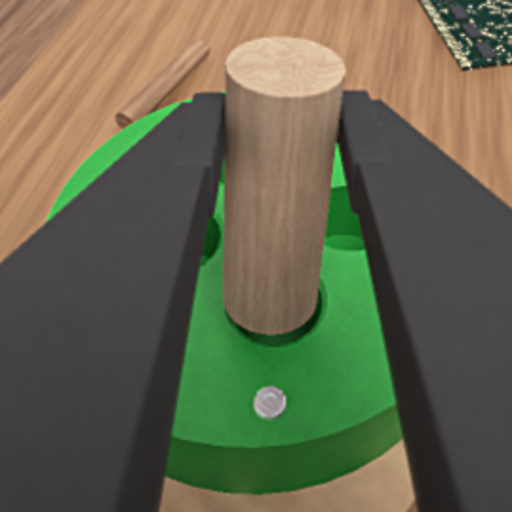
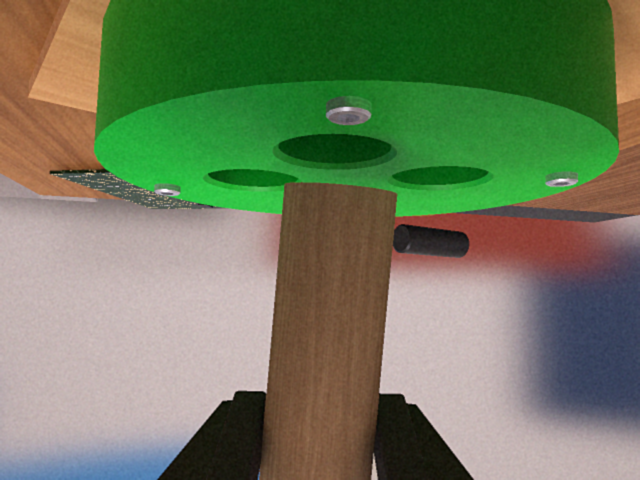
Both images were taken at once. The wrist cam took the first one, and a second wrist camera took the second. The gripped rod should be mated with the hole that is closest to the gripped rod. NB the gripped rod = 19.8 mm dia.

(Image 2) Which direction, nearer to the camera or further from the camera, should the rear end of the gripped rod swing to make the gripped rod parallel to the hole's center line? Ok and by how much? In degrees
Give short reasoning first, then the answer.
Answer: If it were straight, the gripped rod would be seen about 78° from end-on
It's seen about 85° from end-on
Its rear end leans 85 - 78 = 7° further from the camera, so its tip points nearer to the camera
Answer: Nearer, 7°
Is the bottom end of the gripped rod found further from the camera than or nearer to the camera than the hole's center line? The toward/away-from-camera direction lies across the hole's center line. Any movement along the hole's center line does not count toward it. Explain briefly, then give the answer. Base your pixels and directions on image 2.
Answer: Image 2: tip at [340, 189], hole at [334, 154]
Image 1: tip at [270, 294], hole at [275, 298]
Let g be the gap along the axis, d the offset away from image 2's camera, and s the offset to the right in image 2
s ≈ 1.2 mm
In image 2 it looks 6.2 mm out along the axis: 0.96 g + 0.28 d = 6.2
In image 1 it looks 0.9 mm out along the axis: 0.55 g + 0.84 d - 0.01 s = 0.9
Solving: g = 7.6 mm, d = -3.9 mm
Answer: Nearer
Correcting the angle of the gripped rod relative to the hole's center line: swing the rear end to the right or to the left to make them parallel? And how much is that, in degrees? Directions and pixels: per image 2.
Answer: Right, 4°
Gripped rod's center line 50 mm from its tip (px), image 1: [283, 96]
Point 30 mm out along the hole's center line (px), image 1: [273, 210]
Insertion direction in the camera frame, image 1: [0.00, 0.77, 0.63]
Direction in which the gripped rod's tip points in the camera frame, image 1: [-0.07, 0.85, 0.53]
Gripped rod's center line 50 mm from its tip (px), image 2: [315, 470]
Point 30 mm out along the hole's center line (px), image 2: [331, 317]
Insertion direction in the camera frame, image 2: [0.02, -0.99, 0.10]
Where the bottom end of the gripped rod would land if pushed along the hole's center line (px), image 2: [341, 147]
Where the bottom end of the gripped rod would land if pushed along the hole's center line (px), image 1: [270, 315]
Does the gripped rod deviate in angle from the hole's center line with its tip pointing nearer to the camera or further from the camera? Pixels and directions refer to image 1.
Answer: Nearer
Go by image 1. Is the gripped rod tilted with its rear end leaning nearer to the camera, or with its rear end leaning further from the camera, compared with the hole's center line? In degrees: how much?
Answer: Further, 7°
